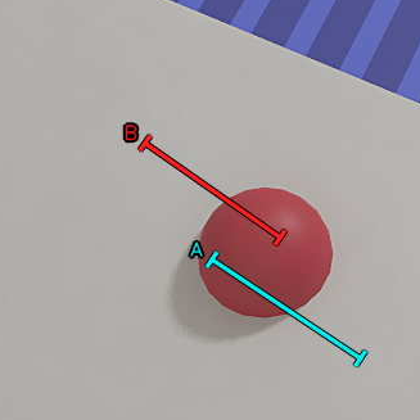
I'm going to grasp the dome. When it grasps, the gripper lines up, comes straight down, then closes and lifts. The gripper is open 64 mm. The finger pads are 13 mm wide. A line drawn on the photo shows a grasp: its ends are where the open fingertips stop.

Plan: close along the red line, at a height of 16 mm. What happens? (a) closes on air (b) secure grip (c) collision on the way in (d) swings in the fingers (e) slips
c
